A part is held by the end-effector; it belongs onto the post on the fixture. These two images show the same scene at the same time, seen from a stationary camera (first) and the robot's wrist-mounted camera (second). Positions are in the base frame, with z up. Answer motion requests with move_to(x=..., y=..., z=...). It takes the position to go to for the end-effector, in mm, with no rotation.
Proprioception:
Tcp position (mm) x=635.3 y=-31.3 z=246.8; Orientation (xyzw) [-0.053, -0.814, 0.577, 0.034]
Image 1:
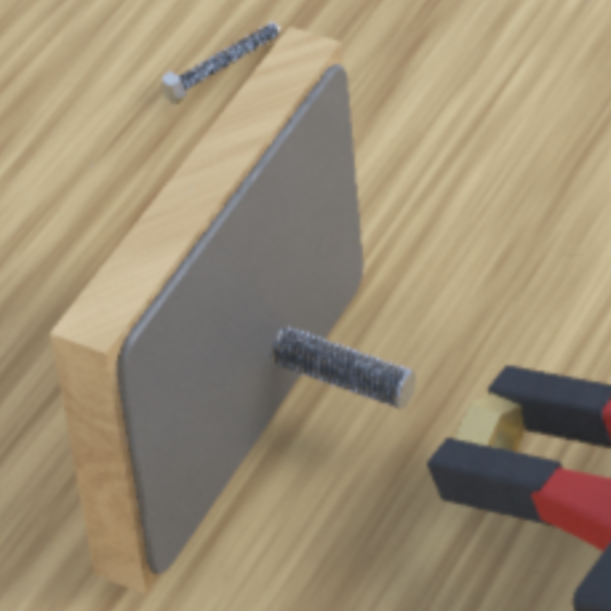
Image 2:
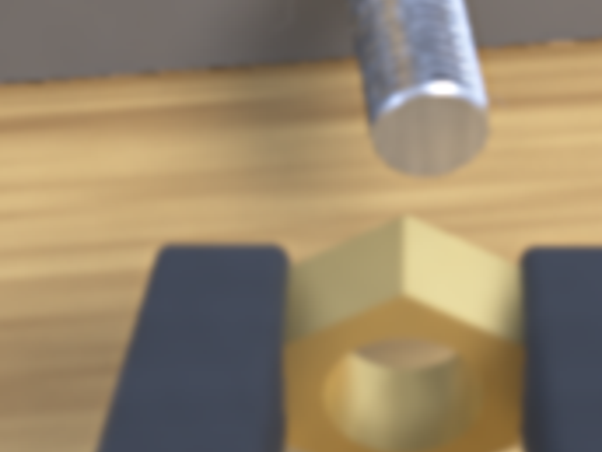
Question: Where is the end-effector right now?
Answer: x=635.3 y=-31.3 z=246.8
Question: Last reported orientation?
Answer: [-0.053, -0.814, 0.577, 0.034]
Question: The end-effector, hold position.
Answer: move_to(x=635.3, y=-31.3, z=246.8)
